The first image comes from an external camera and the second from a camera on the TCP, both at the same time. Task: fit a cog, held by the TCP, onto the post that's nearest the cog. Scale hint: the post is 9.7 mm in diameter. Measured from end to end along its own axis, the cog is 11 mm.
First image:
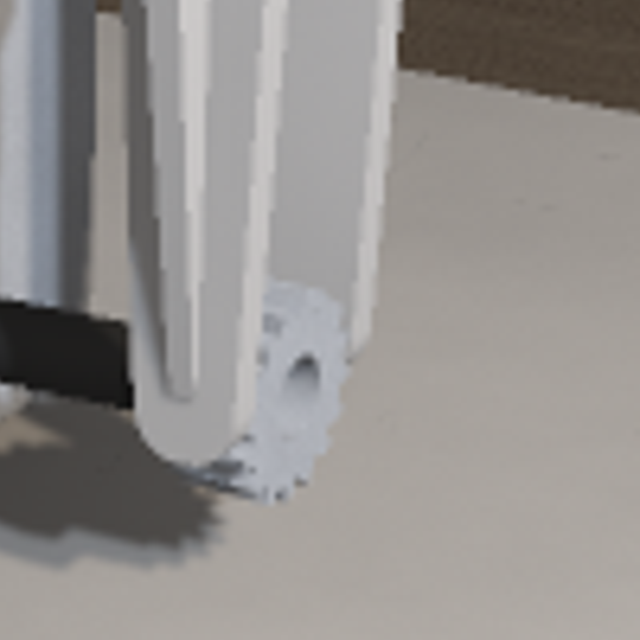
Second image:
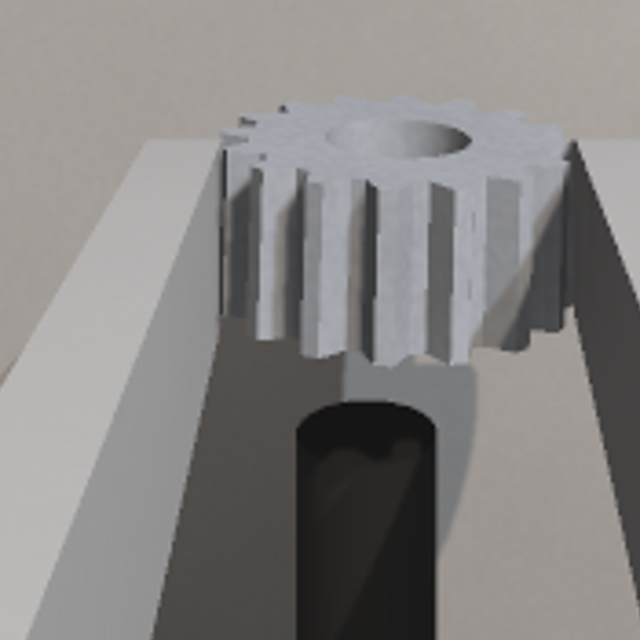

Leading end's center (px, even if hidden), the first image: [213, 377]
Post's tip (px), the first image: [141, 369]
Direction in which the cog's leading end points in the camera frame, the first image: [-0.82, -0.25, 0.51]
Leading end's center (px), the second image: [393, 296]
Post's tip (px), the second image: [366, 431]
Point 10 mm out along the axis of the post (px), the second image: [366, 286]
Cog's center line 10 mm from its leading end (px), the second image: [397, 147]
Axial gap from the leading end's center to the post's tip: 10.0 mm
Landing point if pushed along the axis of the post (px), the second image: [393, 443]
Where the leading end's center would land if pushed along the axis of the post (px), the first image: [133, 360]

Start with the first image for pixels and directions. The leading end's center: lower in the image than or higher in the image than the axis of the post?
Higher

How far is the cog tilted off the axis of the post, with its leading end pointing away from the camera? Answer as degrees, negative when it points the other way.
1

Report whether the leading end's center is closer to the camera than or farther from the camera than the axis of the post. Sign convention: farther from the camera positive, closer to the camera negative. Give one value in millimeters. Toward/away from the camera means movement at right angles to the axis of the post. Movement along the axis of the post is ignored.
-2.4

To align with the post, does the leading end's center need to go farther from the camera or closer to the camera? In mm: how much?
2.4 mm farther

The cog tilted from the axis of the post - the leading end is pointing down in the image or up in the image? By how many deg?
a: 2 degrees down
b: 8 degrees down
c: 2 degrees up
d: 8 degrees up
c

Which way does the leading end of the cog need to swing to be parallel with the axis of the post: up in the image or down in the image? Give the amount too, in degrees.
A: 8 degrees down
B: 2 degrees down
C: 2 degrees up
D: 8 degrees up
B

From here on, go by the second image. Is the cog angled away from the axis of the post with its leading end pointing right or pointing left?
Left
